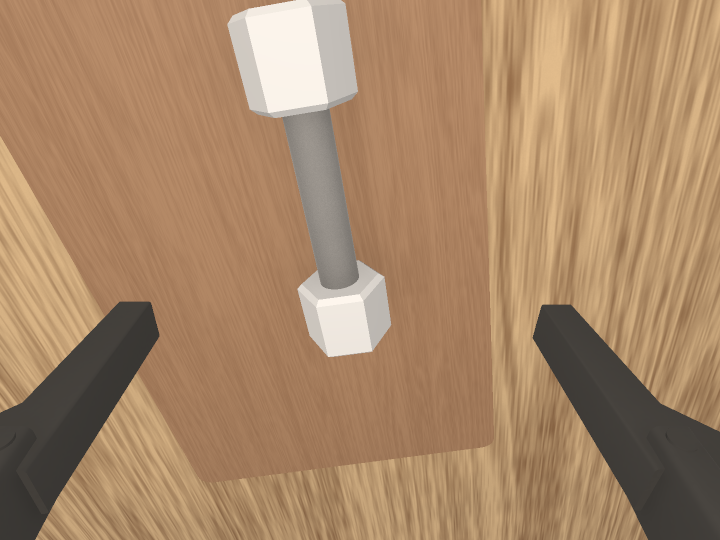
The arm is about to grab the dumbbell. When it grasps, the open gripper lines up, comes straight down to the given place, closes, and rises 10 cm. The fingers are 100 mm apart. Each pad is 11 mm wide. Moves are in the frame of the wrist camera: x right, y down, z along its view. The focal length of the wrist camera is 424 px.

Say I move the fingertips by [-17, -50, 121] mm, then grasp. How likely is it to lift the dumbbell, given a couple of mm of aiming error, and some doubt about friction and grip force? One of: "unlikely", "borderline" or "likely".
borderline

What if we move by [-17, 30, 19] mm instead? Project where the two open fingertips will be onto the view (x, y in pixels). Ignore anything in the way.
[131, 411] and [457, 411]

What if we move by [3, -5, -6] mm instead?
[157, 301] and [559, 304]

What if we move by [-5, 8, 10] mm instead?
[155, 343] and [505, 344]
